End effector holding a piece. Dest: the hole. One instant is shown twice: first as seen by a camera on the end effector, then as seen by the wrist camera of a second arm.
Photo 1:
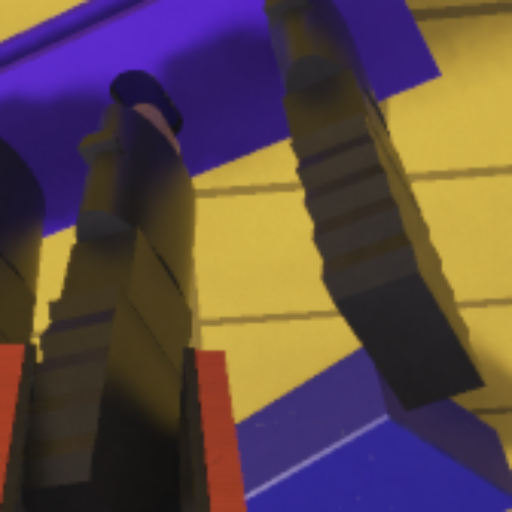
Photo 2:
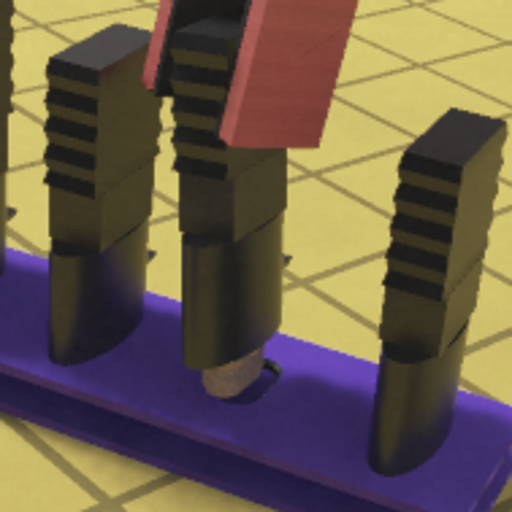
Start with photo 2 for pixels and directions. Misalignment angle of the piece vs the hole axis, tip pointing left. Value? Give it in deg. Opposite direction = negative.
-4
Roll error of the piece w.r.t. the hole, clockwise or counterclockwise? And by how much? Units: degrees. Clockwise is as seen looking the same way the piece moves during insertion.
clockwise, 3 degrees
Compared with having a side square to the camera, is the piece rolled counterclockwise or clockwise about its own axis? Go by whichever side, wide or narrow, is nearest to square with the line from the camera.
clockwise
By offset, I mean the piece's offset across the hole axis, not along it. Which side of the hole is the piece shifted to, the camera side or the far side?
The camera side, 3.6 mm.
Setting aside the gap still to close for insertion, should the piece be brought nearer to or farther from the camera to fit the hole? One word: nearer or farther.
farther
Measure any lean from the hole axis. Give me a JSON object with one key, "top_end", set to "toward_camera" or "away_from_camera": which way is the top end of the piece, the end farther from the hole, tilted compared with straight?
{"top_end": "away_from_camera"}
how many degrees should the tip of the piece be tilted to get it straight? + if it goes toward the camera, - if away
-6°
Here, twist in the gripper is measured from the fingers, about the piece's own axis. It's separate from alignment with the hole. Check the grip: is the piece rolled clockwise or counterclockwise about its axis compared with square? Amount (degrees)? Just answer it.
counterclockwise, 28 degrees
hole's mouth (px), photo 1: [146, 106]
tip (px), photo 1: [153, 131]
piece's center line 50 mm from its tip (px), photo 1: [114, 410]
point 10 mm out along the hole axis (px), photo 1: [148, 147]
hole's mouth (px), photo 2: [248, 380]
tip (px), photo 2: [233, 381]
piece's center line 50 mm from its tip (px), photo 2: [234, 109]
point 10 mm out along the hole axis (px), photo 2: [252, 332]
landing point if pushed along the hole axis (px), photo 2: [232, 389]
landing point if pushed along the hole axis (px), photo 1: [153, 125]
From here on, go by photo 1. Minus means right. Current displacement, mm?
-1.1 mm
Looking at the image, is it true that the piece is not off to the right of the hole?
No
